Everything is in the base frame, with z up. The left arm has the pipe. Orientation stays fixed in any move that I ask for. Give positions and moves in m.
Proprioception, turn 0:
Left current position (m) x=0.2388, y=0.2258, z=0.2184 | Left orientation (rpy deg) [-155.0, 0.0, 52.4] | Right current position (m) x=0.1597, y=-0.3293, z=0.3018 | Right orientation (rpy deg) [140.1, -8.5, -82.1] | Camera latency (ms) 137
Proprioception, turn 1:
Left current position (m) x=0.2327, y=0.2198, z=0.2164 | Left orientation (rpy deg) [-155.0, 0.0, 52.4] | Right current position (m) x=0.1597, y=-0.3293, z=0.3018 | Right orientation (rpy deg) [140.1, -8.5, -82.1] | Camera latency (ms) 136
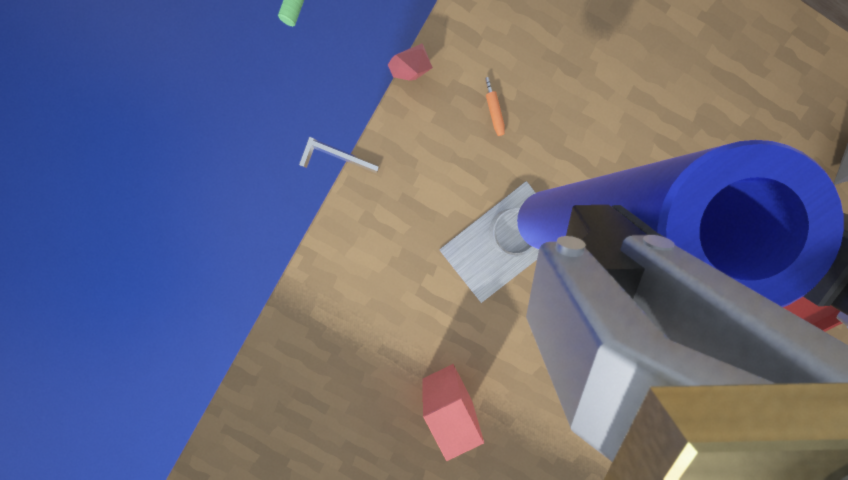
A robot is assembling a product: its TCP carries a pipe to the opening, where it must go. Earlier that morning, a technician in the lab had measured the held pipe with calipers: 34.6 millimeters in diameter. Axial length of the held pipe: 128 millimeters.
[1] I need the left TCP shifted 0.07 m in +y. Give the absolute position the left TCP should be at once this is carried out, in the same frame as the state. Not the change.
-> x=0.2327, y=0.2898, z=0.2164
